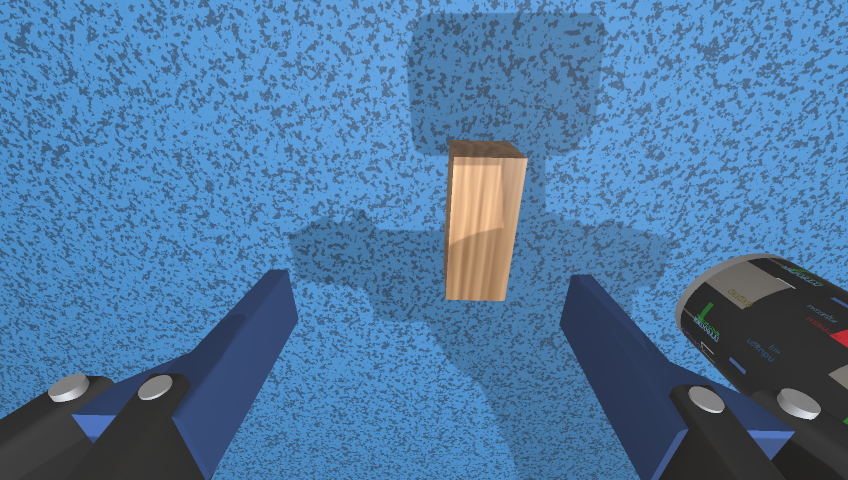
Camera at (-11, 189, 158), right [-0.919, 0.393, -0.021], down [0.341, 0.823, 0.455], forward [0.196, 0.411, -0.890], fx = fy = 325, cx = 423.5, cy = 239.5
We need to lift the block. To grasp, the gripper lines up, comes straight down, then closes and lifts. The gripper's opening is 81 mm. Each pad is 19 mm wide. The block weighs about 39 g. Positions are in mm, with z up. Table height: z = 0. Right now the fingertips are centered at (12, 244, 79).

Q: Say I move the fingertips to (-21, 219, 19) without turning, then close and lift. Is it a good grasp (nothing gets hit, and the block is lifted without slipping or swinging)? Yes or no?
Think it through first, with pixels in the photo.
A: Open fingertips: (384, 136) and (581, 138)
Their height above the table: 19 mm
Way in: clear.
The fingers overlap it by 16 mm from their tips.
Width at the pads: 27 mm
Once gripped, the pads press on it head-on.
Weight: about 39 g
Center of mass: (476, 220), 32 mm horizontally from the middle of where it's gripped
The pads can hold that.
Answer: Yes
